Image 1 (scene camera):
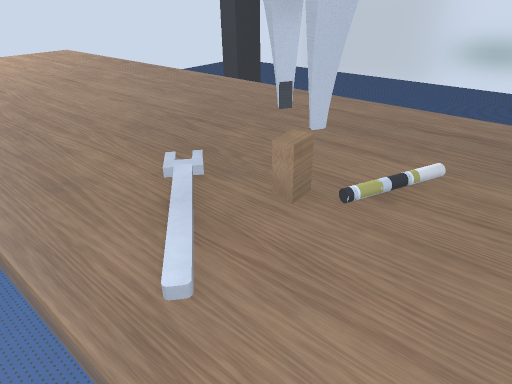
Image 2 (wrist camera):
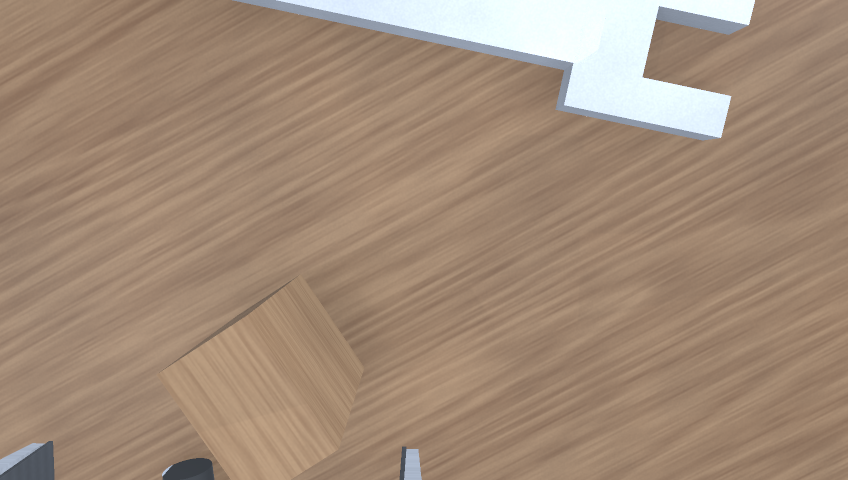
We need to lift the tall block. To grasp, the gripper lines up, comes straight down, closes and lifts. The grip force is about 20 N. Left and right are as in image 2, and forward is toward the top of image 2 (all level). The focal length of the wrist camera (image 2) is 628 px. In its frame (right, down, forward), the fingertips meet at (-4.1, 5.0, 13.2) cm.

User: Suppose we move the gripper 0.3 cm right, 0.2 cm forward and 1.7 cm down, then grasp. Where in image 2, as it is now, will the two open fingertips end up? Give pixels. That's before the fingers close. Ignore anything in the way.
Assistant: (107, 435) and (415, 439)

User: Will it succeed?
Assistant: No.
